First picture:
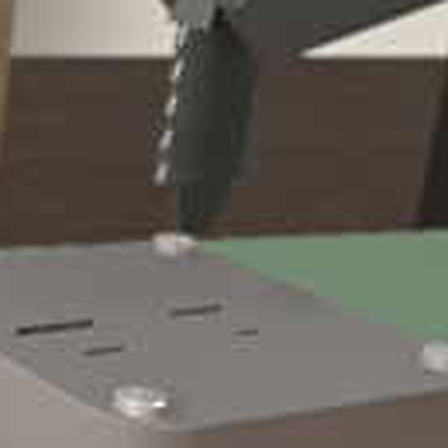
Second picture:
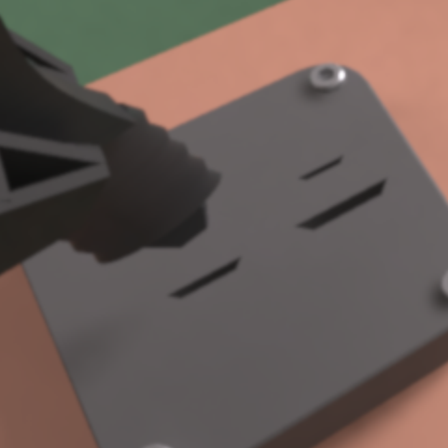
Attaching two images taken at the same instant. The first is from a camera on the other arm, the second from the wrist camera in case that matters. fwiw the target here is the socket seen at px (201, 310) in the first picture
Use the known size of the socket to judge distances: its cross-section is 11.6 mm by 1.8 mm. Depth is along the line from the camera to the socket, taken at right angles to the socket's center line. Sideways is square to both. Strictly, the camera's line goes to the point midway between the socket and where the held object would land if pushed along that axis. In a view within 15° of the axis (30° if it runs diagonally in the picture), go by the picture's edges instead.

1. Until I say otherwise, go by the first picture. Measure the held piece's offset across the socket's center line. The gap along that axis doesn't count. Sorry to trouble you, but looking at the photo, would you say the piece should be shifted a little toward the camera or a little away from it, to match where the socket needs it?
away

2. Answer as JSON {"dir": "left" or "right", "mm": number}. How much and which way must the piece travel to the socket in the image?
{"dir": "right", "mm": 3}

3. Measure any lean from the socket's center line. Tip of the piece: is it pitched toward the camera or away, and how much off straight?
Toward, 2°

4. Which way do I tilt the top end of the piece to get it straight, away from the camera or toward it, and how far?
Toward the camera, 2 degrees
